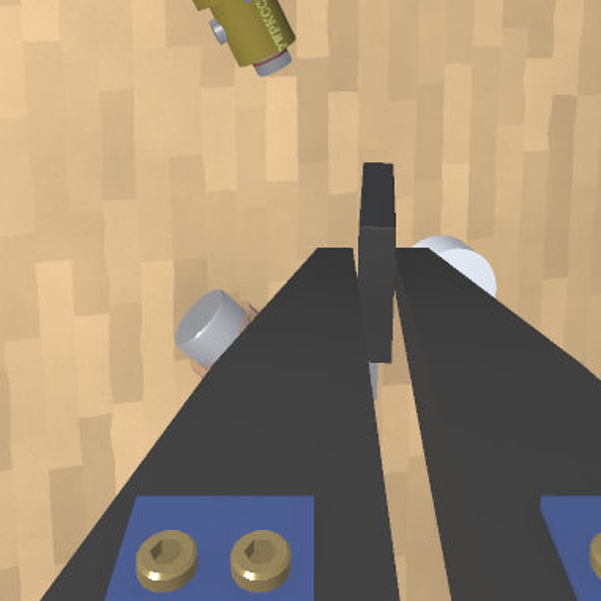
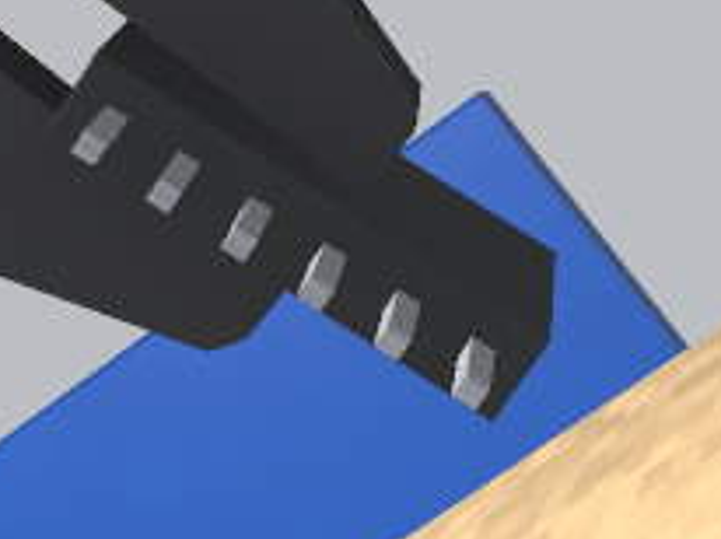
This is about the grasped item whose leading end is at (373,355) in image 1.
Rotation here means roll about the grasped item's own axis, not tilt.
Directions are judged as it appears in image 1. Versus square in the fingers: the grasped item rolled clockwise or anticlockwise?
Clockwise
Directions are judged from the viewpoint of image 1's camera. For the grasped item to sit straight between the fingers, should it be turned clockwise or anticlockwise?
Anticlockwise
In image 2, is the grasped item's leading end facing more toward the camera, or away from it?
Toward
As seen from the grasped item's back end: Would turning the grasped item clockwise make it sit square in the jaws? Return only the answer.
No
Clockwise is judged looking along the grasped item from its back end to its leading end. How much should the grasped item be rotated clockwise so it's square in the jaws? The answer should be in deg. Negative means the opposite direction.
-5
